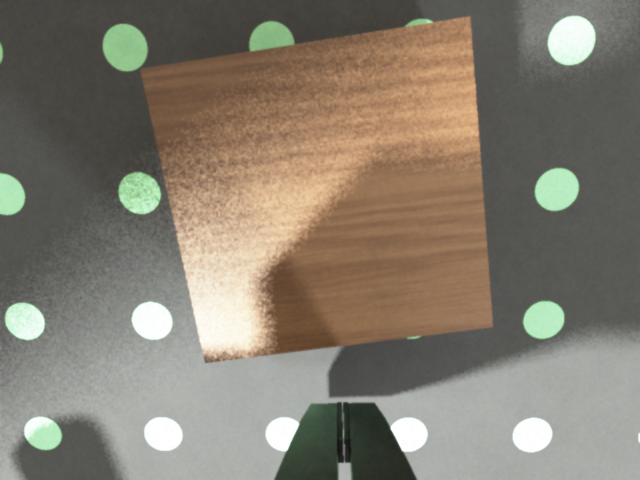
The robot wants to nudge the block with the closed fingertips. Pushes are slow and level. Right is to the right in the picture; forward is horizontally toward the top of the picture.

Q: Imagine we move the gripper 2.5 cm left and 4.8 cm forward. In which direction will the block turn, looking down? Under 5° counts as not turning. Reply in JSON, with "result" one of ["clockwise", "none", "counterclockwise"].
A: {"result": "clockwise"}

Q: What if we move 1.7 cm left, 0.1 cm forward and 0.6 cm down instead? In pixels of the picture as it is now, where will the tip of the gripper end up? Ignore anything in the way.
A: (281, 398)

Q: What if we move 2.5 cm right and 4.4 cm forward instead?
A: (447, 255)
